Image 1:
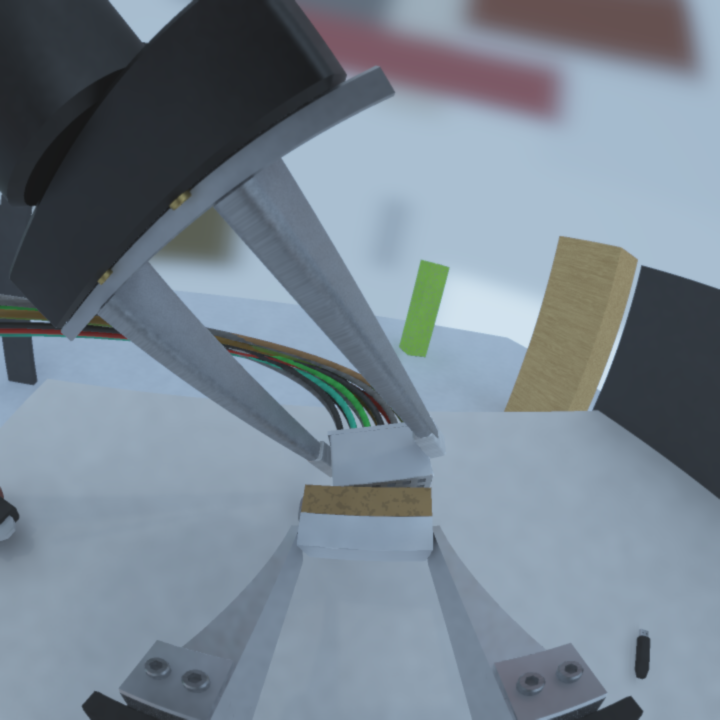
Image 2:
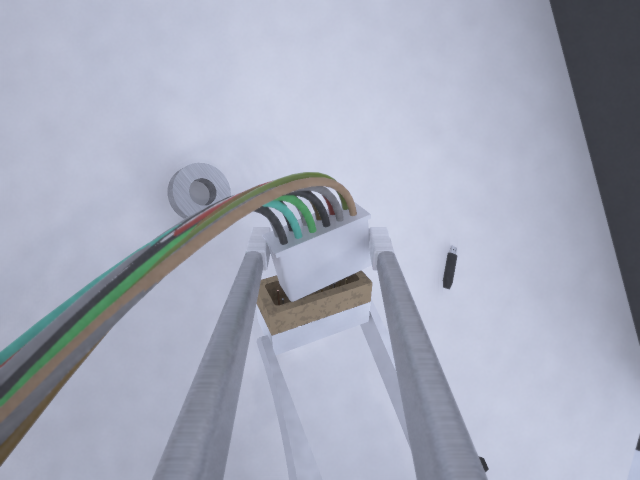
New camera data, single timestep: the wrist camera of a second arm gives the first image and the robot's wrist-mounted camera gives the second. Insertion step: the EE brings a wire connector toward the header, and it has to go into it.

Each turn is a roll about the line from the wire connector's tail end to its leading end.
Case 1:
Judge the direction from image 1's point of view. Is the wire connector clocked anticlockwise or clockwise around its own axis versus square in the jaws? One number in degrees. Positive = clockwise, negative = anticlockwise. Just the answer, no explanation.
26

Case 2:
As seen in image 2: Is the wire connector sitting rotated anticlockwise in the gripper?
yes
